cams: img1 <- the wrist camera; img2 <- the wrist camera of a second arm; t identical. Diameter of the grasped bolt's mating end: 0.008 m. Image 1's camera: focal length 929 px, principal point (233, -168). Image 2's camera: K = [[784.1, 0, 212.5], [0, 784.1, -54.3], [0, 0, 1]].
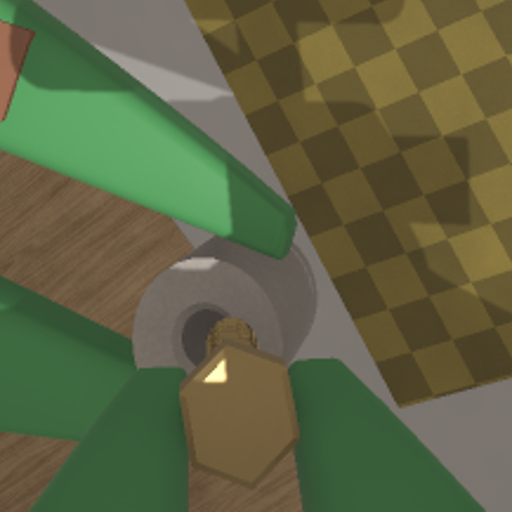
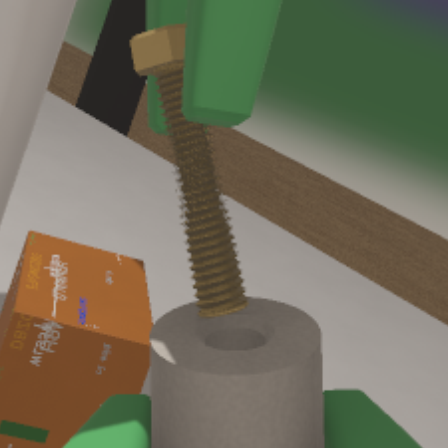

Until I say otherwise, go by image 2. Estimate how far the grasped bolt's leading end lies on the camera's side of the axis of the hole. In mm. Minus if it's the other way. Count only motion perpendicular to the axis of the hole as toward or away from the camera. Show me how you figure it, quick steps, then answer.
Image 2: tip at (223, 310), hole at (235, 331)
Image 1: tip at (231, 345), hole at (206, 342)
Let g be the gap along the axis, d the offset away from image 2's camera, and s the offset to the right in image 2
s ≈ -1.6 mm
In image 2 it looks 2.8 mm out along the axis: 0.91 g + 0.41 d = 2.8
In image 1 it looks 3.0 mm across the axis (right is positive): 0.89 d + 0.45 s = 3.0
Solving: g = 1.2 mm, d = 4.2 mm
Final answer: -4.2

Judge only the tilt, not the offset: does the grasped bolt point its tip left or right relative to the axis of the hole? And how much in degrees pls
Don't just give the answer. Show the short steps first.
Tip at (223, 310)
30 mm back along its center line: (184, 109)
If it were straight, that would be at (219, 107)
The difference has a component of 36.5 px left
At about 6.48 px/mm, that's 36.5 / 6.48 = 5.6 mm
Its rear end leans asin(5.6 / 30) = 11° that way, so its tip points right
Final answer: right, 11°

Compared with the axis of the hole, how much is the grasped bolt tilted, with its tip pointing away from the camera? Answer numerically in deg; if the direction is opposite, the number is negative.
-13

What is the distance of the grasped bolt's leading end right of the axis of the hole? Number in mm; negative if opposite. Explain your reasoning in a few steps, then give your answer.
Tip at (223, 310), hole at (235, 331)
Gap along the axis ≈ 1.2 mm
Pushed straight in, it lands at (223, 319)
Its miss has a component of 11.2 px left
Scale that way ≈ 6.85 px/mm
Offset = 11.2 / 6.85 = 1.6 mm
Final answer: -1.6
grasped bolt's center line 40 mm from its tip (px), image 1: (239, 411)
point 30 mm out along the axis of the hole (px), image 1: (139, 412)
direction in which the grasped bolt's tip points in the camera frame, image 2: [0.20, 0.94, -0.26]
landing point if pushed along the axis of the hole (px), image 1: (233, 342)

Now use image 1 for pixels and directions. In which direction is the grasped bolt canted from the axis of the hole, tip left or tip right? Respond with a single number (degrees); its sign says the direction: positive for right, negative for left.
-16

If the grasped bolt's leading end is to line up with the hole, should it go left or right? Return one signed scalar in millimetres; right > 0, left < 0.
-4.5

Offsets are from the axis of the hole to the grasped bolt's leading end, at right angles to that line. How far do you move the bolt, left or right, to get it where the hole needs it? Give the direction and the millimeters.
4.5 mm left
